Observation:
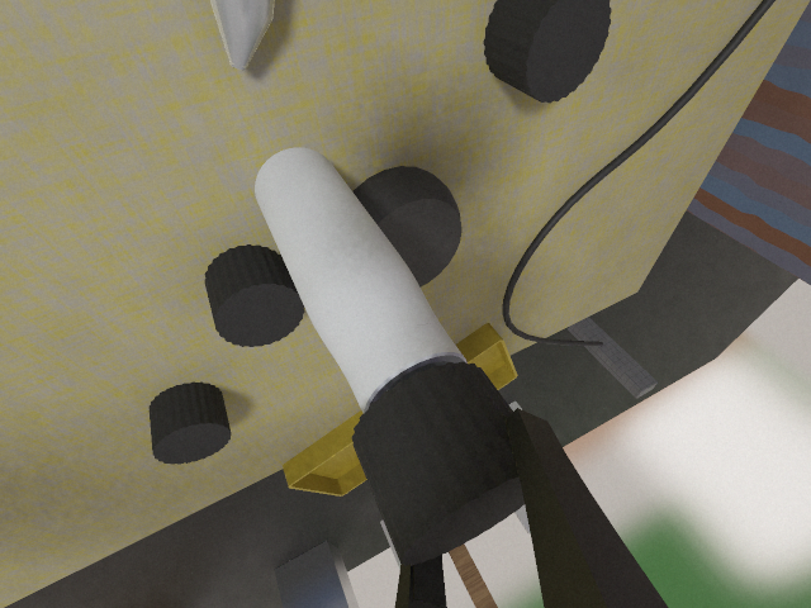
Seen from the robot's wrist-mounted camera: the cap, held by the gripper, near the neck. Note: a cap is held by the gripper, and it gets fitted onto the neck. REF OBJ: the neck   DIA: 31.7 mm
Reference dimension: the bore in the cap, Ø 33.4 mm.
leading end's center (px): (421, 412)
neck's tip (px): (418, 393)
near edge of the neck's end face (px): (405, 369)
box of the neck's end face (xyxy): [367, 355, 466, 426]
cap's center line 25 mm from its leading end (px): (472, 502)
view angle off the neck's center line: 65.0°
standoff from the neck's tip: 5 mm
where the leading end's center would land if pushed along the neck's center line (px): (412, 397)
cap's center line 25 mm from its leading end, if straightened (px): (473, 502)

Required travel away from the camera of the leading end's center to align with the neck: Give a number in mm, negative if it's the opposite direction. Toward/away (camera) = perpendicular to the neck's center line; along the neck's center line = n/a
0

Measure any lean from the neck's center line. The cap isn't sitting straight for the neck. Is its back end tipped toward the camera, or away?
Toward

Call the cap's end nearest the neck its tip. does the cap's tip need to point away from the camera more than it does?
no
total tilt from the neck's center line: 2.3°
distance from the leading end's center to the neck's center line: 2 mm
